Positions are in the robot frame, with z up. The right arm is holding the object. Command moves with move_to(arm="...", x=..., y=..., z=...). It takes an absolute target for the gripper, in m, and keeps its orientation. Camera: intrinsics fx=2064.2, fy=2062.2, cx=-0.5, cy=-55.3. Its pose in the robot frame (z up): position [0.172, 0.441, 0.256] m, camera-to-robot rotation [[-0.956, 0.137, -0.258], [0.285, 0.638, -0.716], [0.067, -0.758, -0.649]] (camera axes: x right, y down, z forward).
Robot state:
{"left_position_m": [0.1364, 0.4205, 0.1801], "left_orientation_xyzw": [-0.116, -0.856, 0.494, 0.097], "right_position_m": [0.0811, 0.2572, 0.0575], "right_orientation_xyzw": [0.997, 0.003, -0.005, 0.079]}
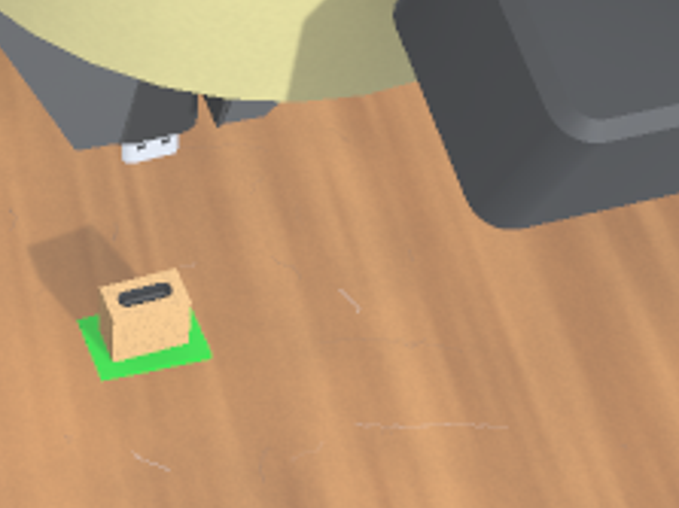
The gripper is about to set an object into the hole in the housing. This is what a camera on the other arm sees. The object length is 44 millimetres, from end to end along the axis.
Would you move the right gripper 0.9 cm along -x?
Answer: move_to(arm="right", x=0.0721, y=0.2572, z=0.0575)
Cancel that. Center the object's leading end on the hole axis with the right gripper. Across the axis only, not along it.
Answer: move_to(arm="right", x=0.0811, y=0.2574, z=0.0575)
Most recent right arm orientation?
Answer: [0.997, 0.003, -0.005, 0.079]
